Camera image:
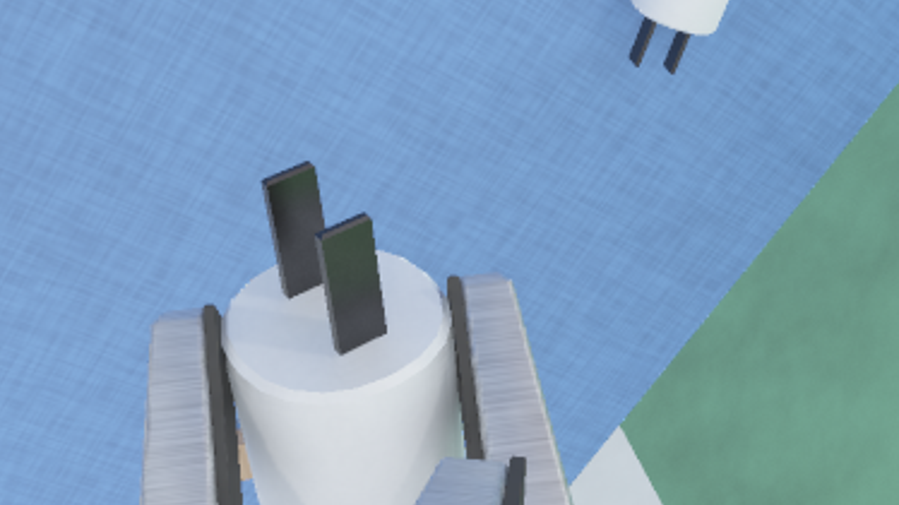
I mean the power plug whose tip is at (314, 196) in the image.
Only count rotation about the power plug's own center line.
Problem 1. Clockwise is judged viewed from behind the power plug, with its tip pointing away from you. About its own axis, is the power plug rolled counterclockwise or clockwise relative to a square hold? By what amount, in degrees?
27° clockwise
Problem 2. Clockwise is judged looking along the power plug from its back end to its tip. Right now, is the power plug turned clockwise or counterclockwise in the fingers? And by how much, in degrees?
27° clockwise
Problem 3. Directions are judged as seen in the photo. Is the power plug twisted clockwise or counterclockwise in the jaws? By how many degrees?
27° counterclockwise
